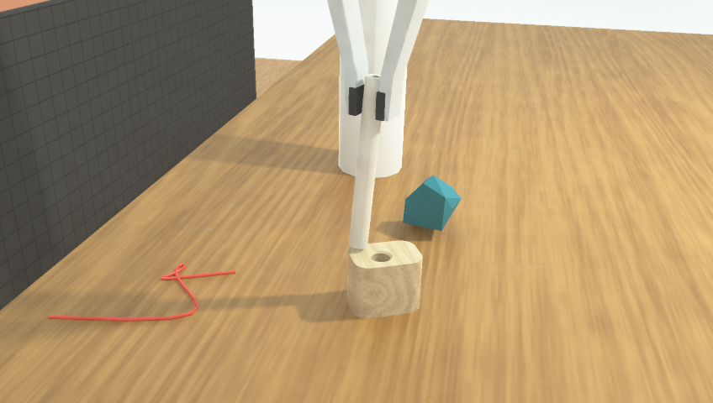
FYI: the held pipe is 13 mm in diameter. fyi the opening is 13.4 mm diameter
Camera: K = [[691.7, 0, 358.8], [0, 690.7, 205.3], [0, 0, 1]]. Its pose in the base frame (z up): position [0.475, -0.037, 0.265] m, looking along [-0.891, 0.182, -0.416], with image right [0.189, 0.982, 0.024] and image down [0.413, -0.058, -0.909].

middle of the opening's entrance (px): (380, 256)
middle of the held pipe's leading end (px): (358, 244)
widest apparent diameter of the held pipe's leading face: 19 px
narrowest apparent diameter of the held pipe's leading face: 9 px
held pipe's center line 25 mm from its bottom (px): (361, 211)
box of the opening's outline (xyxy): [370, 251, 390, 260]
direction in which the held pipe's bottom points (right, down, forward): [-0.09, 0.91, 0.41]
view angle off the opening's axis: 61°
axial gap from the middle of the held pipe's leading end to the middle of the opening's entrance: 3.5 mm
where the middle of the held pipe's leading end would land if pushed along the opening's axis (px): (358, 248)
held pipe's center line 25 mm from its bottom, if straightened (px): (358, 211)
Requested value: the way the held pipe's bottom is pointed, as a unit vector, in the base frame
[-0.01, -0.07, -1.00]
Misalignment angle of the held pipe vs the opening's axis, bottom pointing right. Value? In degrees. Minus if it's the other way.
-4
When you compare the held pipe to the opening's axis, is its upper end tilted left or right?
right
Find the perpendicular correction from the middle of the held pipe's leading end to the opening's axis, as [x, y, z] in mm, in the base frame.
[12.6, 13.3, 0.0]
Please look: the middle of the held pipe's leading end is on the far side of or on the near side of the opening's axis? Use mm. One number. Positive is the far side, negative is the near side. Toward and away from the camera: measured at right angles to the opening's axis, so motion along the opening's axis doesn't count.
9.4
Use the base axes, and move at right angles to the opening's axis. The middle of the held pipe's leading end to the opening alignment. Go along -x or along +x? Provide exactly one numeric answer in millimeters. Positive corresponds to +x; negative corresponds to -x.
12.6
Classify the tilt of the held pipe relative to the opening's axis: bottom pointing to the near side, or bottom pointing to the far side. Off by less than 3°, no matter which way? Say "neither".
neither
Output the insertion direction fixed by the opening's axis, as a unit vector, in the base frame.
[0.00, 0.00, -1.00]
